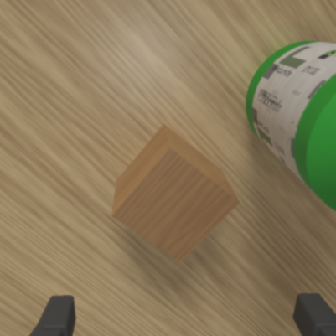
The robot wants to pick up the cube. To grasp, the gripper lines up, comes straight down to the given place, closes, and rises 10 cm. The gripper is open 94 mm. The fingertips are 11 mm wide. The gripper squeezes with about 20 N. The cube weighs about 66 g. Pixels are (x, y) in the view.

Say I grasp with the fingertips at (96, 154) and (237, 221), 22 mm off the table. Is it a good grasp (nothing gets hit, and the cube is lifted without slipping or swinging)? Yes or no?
Yes
